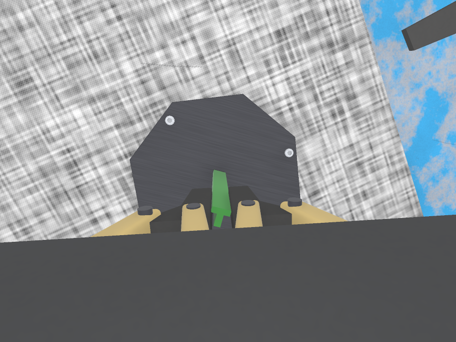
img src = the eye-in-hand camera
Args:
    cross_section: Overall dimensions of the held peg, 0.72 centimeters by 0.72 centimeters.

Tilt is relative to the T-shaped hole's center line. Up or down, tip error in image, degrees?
Up 3°
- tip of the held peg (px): (218, 176)
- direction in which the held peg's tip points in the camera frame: [-0.06, -0.20, 0.98]

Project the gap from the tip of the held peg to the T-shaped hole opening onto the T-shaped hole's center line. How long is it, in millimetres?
Unclear when looking along the axis: about 0 to 13 mm. A side view would settle it.
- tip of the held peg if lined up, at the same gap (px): (218, 176)
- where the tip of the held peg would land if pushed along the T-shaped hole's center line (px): (218, 176)
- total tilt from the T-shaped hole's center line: 5 deg
